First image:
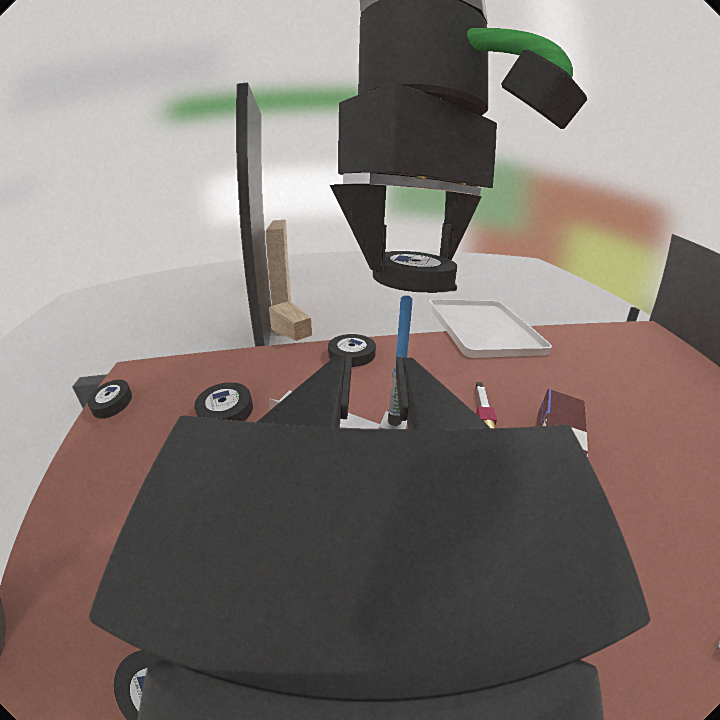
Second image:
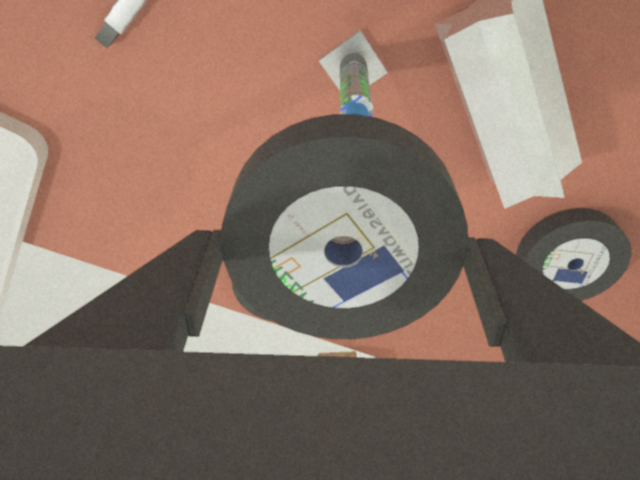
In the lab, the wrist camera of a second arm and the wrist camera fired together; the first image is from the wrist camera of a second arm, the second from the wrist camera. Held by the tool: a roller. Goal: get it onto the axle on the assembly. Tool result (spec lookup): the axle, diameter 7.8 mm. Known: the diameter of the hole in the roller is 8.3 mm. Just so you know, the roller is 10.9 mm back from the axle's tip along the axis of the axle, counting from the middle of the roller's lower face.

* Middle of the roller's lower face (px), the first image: (413, 279)
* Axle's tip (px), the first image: (406, 296)
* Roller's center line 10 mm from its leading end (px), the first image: (415, 263)
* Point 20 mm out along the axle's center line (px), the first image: (409, 265)
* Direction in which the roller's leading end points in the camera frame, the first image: [-0.02, 0.85, 0.53]
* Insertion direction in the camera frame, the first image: [-0.01, 0.85, 0.52]
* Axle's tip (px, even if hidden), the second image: (362, 196)
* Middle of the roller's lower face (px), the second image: (342, 220)
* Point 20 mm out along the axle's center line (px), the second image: (366, 243)
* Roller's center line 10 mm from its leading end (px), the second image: (343, 245)
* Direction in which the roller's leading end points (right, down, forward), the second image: [0.03, -0.57, 0.82]
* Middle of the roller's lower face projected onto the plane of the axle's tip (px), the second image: (342, 196)
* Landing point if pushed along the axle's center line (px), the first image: (412, 295)
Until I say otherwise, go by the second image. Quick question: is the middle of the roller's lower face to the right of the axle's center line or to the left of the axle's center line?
Left
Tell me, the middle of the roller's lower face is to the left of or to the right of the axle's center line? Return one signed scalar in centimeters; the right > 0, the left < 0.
-0.50
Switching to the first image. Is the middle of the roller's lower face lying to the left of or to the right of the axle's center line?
Right
